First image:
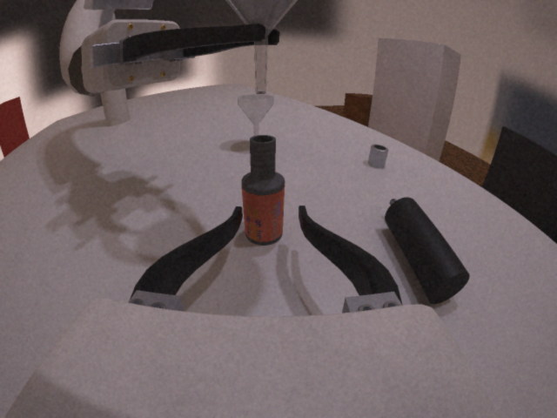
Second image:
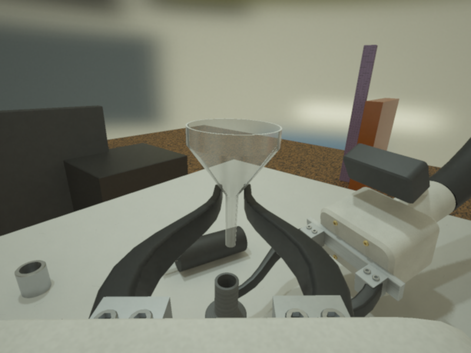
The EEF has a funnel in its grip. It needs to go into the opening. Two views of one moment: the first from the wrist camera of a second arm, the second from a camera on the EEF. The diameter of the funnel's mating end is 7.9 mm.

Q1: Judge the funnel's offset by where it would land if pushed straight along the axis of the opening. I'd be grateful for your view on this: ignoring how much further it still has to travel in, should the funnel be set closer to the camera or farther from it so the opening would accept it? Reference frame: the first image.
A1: farther
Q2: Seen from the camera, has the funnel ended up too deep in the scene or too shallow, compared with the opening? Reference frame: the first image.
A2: Too shallow
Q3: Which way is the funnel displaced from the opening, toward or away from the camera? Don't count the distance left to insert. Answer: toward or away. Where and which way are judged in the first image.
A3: toward
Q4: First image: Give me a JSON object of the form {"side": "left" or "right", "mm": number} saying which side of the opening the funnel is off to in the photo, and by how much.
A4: {"side": "left", "mm": 1}
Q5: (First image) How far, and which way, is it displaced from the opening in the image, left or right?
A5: 1 mm left
